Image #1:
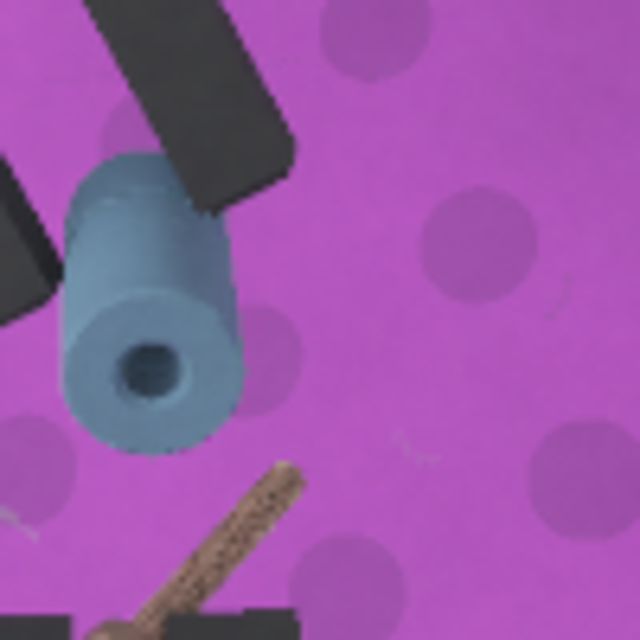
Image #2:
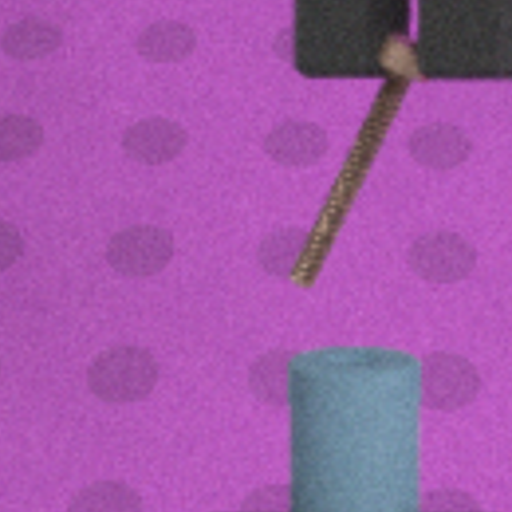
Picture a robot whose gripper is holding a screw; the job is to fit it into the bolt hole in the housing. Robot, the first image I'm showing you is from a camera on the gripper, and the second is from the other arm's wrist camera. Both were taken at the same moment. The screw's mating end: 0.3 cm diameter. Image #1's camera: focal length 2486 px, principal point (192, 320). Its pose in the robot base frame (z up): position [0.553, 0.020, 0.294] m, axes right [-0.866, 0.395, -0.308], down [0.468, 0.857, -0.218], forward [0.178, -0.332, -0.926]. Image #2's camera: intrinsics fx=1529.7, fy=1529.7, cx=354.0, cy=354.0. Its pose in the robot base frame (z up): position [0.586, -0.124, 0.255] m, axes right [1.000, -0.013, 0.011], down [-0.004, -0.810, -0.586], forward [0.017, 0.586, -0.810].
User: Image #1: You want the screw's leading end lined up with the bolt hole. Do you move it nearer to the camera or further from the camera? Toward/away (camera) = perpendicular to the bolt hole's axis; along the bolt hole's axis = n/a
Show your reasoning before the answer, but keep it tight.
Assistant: Image #1: tip at (287, 478), bolt hole at (152, 375)
Image #2: tip at (300, 281), bolt hole at (354, 358)
Let g be the gap along the axis, d the offset away from image #1's camera, and s the offset to the right in image #1
s ≈ 8.7 mm
In image #1 it looks 7.5 mm out along the axis: 0.43 g + 0.9 d - 0.05 s = 7.5
In image #2 it looks 8.0 mm out along the axis: 0.98 g + 0.2 d + 0.09 s = 8.0
Solving: g = 6.2 mm, d = 5.9 mm
=> nearer
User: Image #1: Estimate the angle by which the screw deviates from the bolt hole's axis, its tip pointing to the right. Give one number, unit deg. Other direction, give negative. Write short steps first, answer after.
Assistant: Tip at (287, 478)
20 mm back along its center line: (159, 621)
If it were straight, that would be at (310, 629)
The difference has a component of 149.1 px to the left
At about 16.05 px/mm, that's 149.1 / 16.05 = 9.3 mm
Its rear end leans asin(9.3 / 20) = 28° that way, so its tip points to the right
=> 28
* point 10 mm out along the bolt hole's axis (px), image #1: (155, 440)
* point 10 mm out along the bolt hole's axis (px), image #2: (354, 258)
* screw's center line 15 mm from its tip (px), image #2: (361, 155)
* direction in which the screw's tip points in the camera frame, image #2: [-0.42, 0.82, 0.38]
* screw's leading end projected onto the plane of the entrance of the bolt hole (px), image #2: (300, 340)
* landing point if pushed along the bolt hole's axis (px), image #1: (281, 437)
